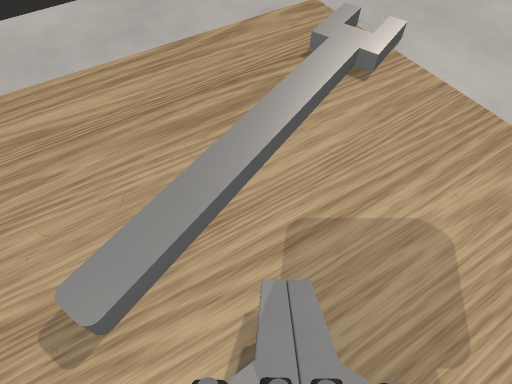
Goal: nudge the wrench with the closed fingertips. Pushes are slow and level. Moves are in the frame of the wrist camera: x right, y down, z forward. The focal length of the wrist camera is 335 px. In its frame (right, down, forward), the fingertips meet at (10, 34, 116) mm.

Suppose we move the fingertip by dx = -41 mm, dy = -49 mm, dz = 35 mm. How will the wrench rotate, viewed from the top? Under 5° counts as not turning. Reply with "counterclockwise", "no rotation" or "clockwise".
clockwise
